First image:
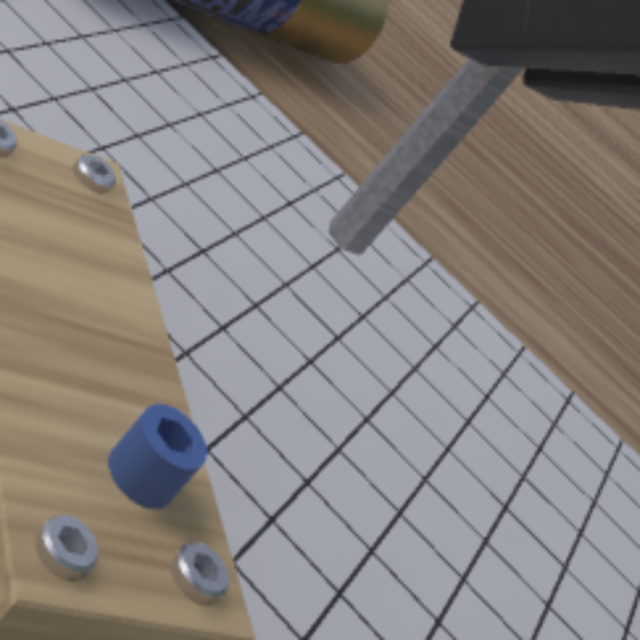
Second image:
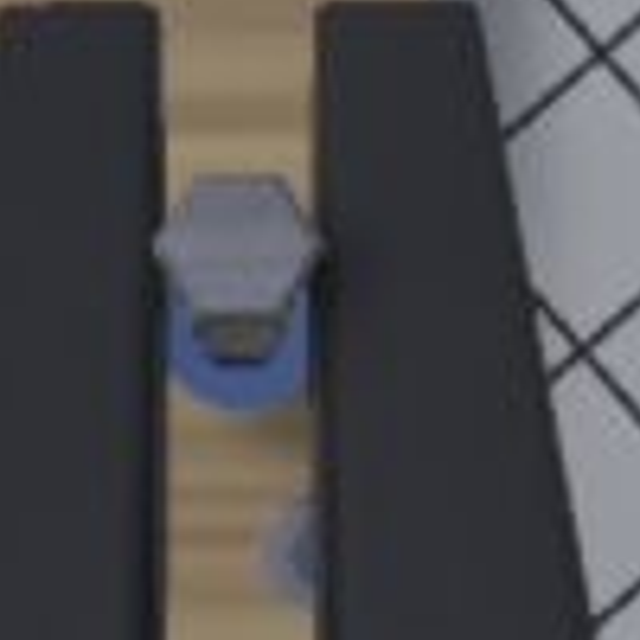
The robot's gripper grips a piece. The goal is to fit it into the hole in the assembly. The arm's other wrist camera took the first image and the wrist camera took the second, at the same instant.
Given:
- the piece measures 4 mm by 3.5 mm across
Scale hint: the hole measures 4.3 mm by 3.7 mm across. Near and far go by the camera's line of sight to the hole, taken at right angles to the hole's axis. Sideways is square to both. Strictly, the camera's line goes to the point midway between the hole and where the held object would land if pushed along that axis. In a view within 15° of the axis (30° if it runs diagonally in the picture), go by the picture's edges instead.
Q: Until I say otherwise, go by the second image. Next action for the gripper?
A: It's lined up and straight, so guide it straight in.
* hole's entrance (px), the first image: [175, 435]
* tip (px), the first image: [343, 240]
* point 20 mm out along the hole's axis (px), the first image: [301, 288]
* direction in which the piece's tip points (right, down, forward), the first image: [-0.57, 0.75, 0.34]
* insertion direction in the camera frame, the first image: [-0.57, 0.75, 0.34]
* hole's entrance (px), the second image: [239, 325]
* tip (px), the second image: [238, 305]
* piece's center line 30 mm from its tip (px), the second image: [238, 266]
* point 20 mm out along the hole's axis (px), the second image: [238, 310]
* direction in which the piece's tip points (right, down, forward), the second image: [0.01, 0.09, 1.00]
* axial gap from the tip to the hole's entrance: 26 mm
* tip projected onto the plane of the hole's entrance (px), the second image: [239, 326]
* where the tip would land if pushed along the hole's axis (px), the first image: [175, 436]
